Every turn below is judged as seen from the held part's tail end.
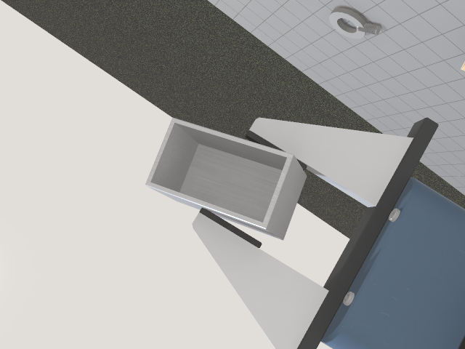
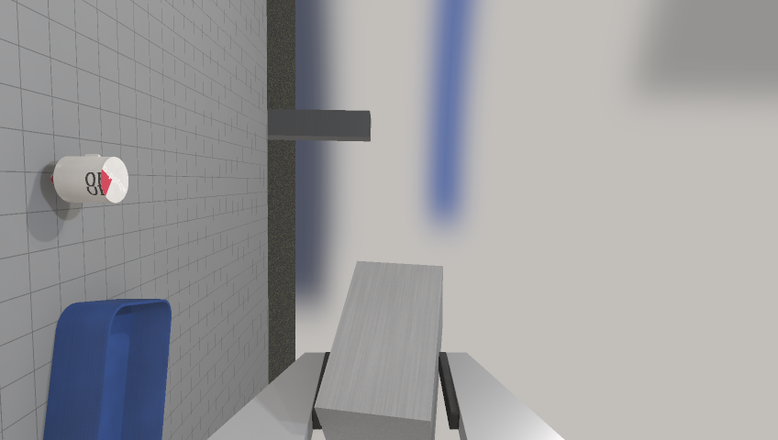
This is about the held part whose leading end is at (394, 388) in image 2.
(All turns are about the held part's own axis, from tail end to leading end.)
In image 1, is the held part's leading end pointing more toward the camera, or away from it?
Toward

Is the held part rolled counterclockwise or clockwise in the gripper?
Clockwise

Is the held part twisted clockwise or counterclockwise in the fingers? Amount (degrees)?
Clockwise, 9°
